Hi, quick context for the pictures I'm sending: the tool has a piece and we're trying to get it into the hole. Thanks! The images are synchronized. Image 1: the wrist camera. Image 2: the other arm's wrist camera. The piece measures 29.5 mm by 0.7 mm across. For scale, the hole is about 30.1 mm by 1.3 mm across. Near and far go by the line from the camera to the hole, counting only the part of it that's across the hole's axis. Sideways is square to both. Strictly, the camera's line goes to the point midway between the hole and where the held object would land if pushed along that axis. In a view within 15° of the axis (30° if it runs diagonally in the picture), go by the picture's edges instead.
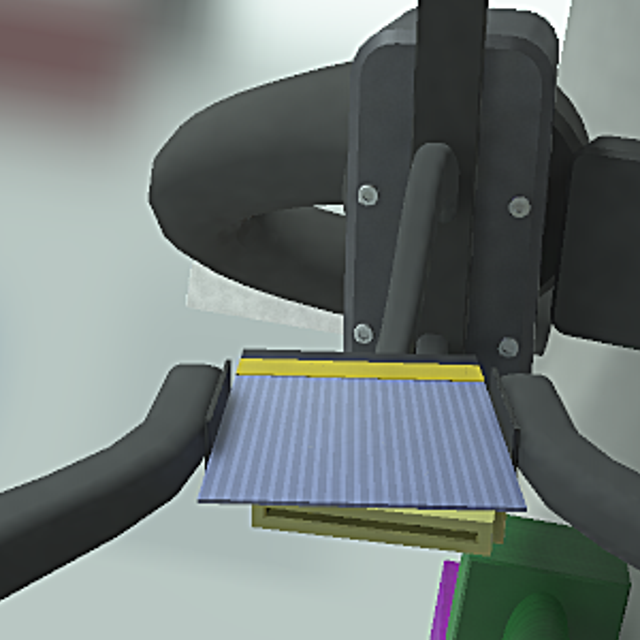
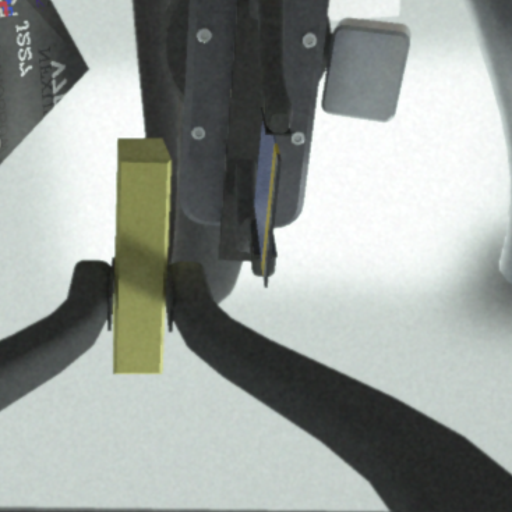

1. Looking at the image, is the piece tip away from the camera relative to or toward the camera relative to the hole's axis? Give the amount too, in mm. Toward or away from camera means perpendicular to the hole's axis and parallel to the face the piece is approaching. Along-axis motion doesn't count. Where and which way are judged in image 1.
toward, 27.1 mm
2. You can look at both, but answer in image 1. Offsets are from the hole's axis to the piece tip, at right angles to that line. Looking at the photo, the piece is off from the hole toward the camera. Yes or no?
Yes
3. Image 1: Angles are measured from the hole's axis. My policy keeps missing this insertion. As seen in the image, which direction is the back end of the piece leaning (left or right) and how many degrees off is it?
Right, 8 degrees
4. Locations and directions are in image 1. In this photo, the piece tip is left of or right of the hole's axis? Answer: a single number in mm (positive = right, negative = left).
-9.1
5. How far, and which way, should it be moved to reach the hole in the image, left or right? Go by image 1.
9.1 mm right
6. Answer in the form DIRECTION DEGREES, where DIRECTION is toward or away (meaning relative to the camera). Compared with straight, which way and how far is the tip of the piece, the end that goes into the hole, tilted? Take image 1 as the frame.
away 10
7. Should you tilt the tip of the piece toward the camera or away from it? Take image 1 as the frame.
toward
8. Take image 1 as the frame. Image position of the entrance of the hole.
[370, 525]
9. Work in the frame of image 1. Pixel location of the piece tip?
[359, 354]
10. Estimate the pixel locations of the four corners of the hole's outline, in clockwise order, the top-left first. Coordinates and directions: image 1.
[265, 508], [477, 533], [476, 541], [265, 516]
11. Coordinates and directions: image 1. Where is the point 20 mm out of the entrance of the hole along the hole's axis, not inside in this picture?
[342, 612]
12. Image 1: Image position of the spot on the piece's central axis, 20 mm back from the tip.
[360, 409]
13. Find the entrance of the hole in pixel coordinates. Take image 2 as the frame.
[135, 226]
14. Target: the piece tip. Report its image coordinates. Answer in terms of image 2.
[272, 226]
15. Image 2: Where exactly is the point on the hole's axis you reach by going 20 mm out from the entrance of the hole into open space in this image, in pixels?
[132, 202]
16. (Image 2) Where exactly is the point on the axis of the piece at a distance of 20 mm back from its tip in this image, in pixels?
[266, 189]
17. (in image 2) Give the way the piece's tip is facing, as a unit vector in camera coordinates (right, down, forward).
[-0.07, 0.40, -0.91]
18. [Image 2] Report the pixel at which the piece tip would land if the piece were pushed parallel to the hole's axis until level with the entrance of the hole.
[278, 234]
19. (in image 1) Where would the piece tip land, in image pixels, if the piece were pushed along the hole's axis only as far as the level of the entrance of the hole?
[367, 337]
